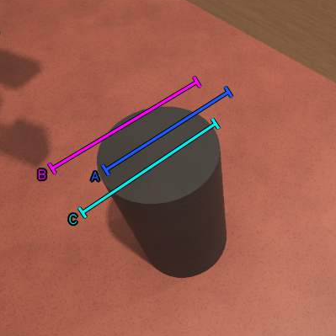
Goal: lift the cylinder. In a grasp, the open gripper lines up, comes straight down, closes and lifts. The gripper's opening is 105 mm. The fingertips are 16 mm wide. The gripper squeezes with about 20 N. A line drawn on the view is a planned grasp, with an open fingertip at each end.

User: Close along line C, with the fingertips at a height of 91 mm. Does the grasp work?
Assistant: Yes.
